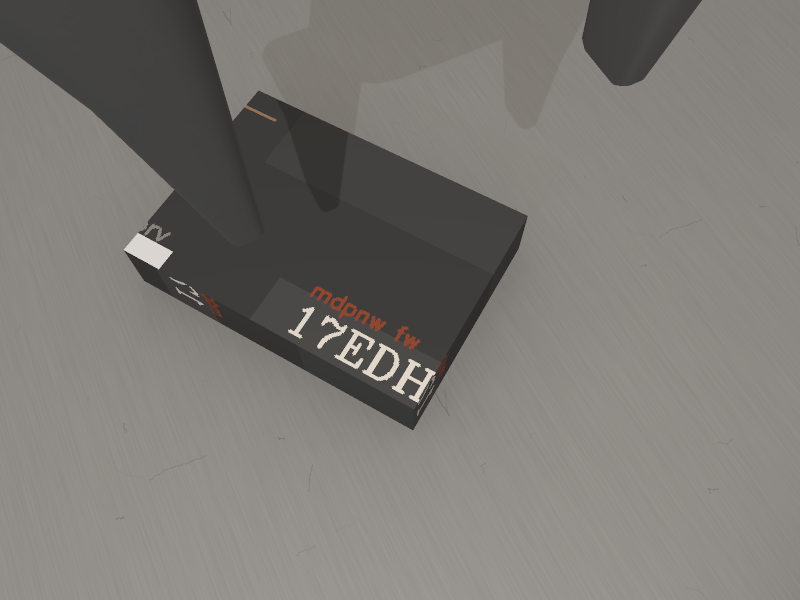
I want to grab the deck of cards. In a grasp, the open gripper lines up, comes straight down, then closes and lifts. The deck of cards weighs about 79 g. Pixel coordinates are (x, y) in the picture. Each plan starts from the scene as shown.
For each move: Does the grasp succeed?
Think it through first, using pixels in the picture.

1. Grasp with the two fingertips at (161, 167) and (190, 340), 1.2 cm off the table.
Way in: clear.
The fingers overlap it by 0.6 cm from their tips.
They meet a corner or a slope.
That's too steep for friction to hold.
Answer: No.

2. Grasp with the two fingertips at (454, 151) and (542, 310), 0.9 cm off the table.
Way in: clear.
The fingers overlap it by 0.8 cm from their tips.
They meet a corner or a slope.
That's too steep for friction to hold.
Answer: No.
